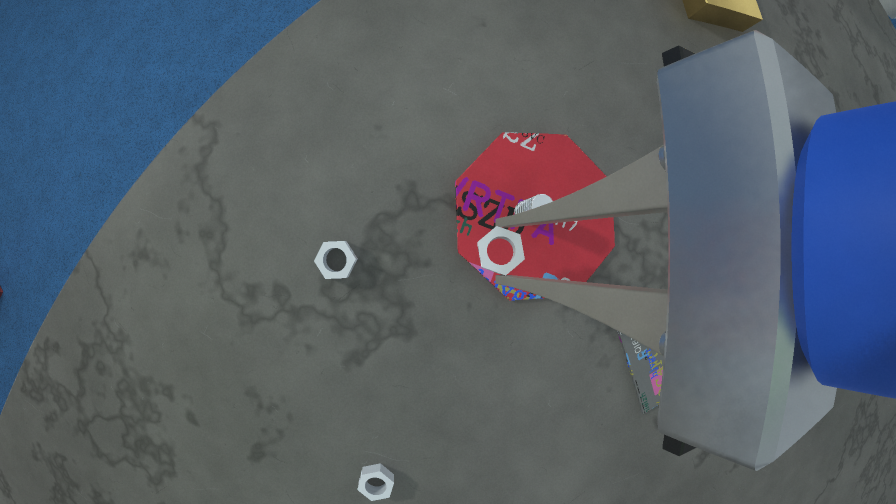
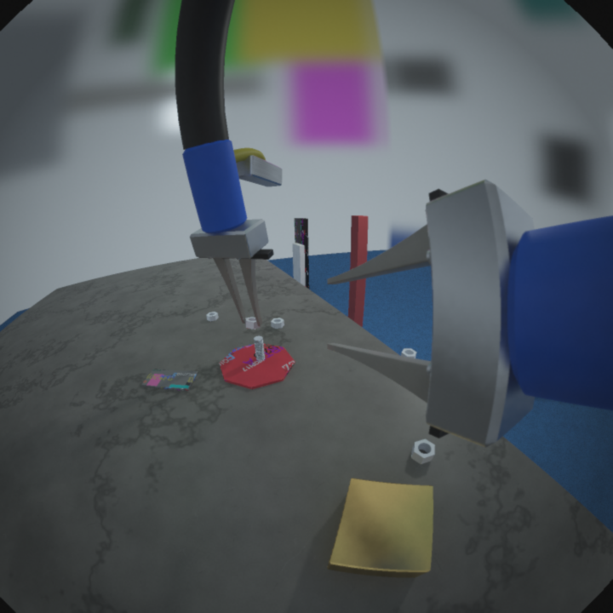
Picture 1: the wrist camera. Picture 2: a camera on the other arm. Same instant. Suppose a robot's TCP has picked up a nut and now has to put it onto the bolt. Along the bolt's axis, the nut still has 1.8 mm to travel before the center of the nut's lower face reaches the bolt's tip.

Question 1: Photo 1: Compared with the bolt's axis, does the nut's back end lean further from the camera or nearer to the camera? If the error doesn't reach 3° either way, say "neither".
nearer
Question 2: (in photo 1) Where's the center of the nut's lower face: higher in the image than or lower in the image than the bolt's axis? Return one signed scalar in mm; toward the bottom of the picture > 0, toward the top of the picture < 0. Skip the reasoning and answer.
+15
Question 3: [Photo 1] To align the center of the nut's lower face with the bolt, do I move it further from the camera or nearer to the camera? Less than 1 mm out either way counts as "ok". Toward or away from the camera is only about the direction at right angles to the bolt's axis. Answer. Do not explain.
further
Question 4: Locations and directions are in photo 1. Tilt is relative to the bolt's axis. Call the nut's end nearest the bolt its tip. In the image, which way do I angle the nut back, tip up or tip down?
Tip up
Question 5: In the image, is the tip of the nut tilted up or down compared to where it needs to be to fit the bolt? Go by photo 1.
down
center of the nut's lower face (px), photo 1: x=499, y=252
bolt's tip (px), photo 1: x=543, y=205
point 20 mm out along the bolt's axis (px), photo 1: x=561, y=199
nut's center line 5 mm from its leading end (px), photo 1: x=500, y=251
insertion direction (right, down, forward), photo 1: [-0.11, 0.00, 0.99]
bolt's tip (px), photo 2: x=258, y=338
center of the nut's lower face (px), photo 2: x=252, y=326
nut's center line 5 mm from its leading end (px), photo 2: x=252, y=322
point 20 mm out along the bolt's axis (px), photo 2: x=256, y=321
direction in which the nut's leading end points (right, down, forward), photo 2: [-0.10, 0.95, 0.28]
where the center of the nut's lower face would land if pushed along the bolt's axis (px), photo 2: x=252, y=327
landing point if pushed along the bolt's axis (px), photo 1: x=498, y=252
